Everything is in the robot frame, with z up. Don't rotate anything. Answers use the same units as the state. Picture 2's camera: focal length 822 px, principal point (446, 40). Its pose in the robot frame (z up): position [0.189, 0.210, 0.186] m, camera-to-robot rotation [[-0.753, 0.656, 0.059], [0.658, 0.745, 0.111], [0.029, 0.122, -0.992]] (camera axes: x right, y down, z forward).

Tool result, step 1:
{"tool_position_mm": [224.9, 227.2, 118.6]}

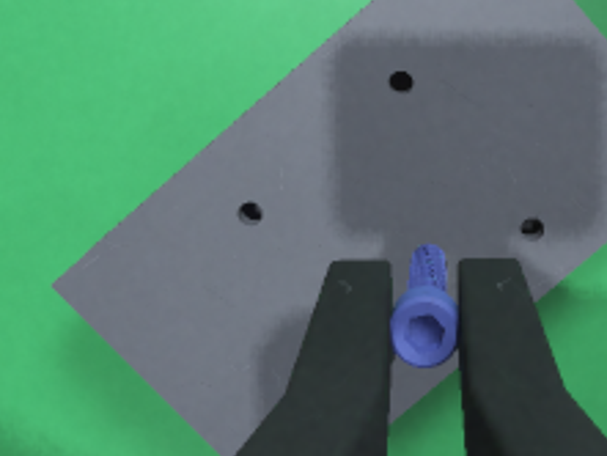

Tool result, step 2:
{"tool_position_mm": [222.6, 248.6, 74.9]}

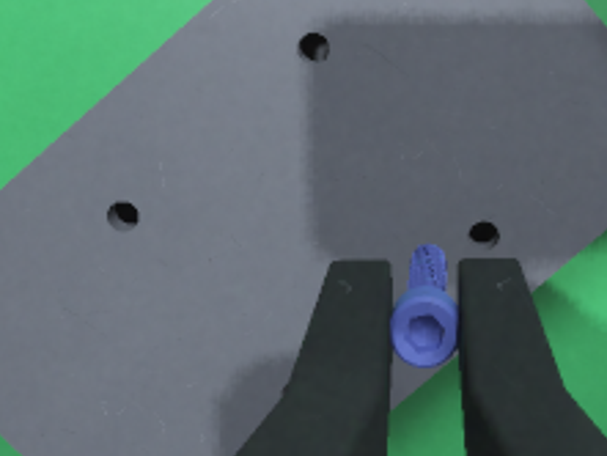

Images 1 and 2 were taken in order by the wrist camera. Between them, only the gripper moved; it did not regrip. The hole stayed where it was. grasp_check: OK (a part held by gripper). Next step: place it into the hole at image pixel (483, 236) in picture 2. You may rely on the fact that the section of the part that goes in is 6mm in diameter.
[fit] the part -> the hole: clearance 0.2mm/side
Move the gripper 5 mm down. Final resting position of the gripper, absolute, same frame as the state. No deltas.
[222.6, 248.6, 69.9]

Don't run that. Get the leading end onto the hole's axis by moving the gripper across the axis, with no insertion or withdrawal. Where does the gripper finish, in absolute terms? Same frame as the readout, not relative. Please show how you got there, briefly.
Now at [222.6, 248.6, 74.9]
Move by [-4.7, 12.0, 0.0]
x: 222.6 - 4.7 = 217.9
y: 248.6 + 12.0 = 260.6
z: 74.9 + 0.0 = 74.9
Answer: [217.9, 260.6, 74.9]
